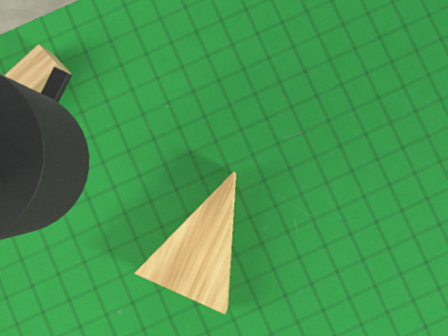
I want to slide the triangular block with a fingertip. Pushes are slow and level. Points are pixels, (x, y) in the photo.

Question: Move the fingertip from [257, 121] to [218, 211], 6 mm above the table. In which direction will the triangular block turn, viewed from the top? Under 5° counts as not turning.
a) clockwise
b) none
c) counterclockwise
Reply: b
